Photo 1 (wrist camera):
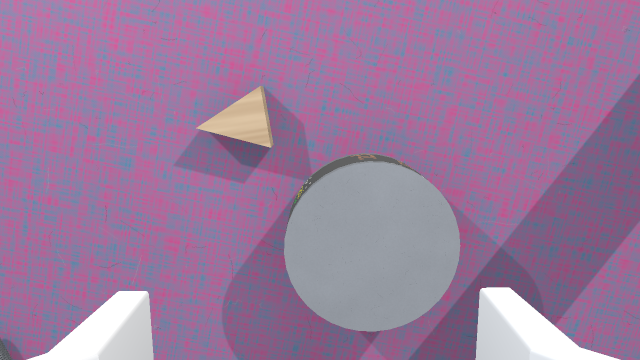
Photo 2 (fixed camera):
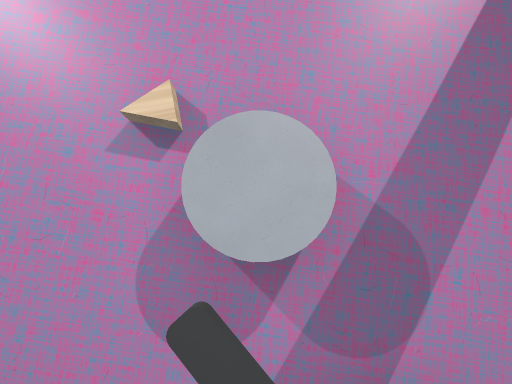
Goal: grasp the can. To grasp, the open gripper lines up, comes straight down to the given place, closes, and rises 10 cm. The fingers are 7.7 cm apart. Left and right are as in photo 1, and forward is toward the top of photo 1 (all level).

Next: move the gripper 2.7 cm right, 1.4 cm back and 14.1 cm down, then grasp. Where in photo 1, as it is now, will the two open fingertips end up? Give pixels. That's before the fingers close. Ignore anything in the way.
(292, 228) and (436, 227)

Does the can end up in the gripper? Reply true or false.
false
